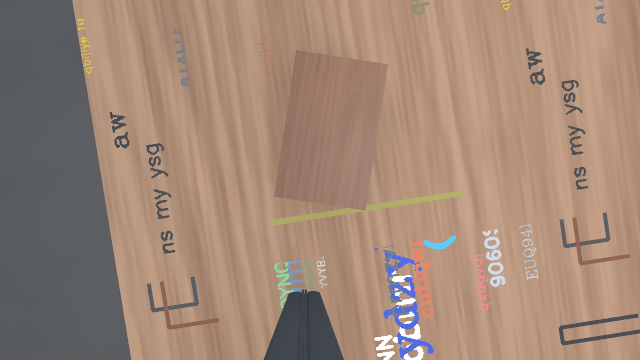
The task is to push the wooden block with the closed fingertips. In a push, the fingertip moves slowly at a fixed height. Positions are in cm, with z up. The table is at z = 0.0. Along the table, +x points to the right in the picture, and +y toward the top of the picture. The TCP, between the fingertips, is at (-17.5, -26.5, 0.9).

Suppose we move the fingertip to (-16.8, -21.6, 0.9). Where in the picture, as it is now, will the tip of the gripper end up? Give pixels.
(324, 168)

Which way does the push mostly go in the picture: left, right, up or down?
up

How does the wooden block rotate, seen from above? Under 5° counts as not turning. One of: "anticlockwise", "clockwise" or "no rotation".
no rotation
